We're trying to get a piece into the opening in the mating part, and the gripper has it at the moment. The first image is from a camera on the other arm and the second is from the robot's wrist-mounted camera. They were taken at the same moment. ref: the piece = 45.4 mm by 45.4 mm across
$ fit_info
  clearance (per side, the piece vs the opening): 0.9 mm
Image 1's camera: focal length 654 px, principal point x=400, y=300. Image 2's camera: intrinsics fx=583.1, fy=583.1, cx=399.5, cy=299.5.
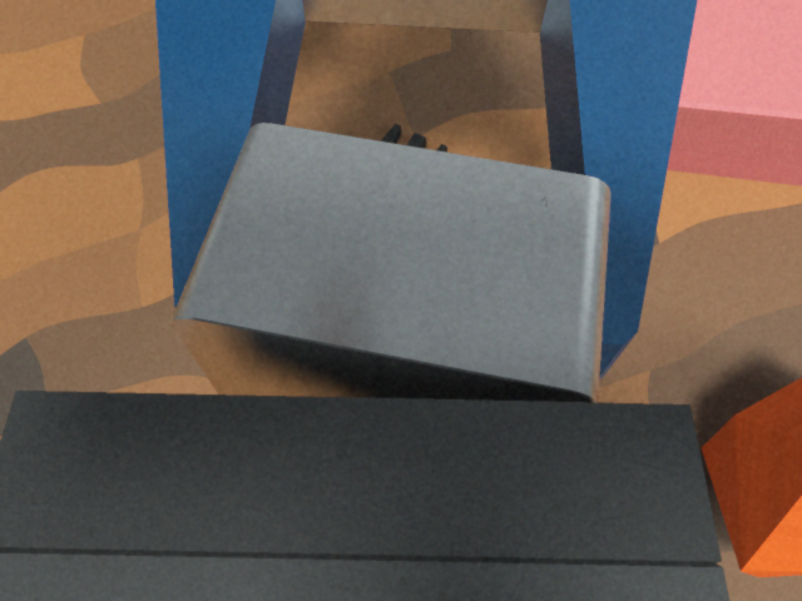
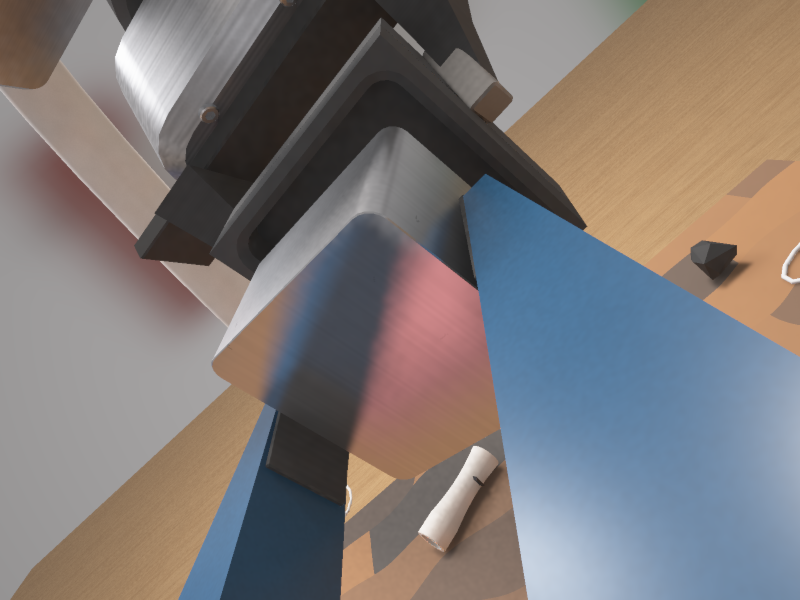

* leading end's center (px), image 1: x=380, y=423
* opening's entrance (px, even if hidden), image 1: x=365, y=476
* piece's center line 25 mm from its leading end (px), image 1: x=416, y=262
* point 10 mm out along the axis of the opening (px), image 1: x=368, y=397
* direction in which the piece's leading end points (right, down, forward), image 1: [-0.20, 0.86, -0.46]
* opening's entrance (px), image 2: x=397, y=240
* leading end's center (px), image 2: x=405, y=272
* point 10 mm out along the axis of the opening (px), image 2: x=397, y=263
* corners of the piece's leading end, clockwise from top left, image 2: x=391, y=117, x=570, y=273, x=414, y=382, x=251, y=272
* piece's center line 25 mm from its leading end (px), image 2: x=390, y=363
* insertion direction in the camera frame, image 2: [-0.02, -0.53, 0.84]
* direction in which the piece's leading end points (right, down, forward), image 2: [0.10, -0.64, 0.76]
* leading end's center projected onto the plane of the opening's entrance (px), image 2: x=404, y=254
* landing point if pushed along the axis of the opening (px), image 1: x=378, y=483
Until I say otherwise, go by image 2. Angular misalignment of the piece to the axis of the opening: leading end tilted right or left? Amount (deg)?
right, 7.4 deg
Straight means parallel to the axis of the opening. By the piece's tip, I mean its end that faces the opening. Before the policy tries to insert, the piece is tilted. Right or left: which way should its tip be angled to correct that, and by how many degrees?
Left, 7.4 degrees
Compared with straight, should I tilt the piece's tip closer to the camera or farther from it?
Farther from the camera.
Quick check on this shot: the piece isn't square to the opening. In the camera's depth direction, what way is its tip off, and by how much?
Toward the camera, 7.4°
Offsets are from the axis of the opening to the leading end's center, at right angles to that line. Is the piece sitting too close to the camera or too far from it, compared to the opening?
Too far
